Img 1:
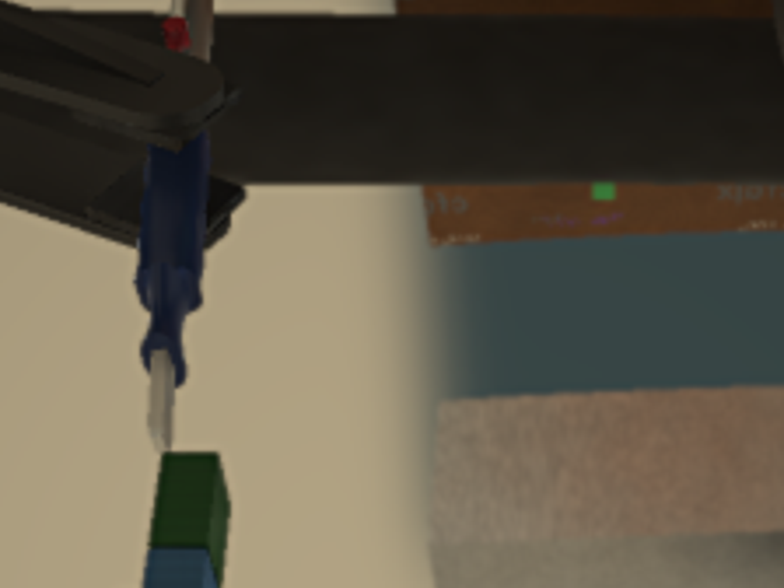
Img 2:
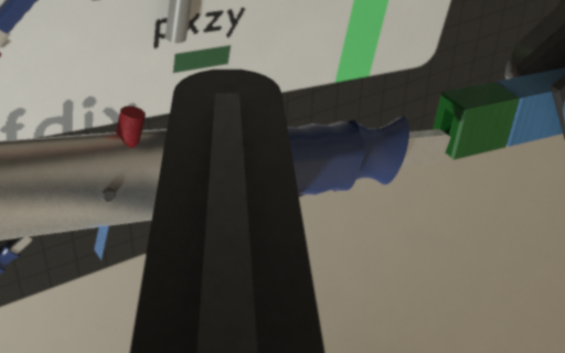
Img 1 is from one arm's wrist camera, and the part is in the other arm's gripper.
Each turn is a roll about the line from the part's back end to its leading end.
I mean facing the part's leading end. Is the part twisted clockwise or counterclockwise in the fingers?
counterclockwise

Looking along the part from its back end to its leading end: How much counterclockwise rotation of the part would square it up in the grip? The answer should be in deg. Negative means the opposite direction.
5
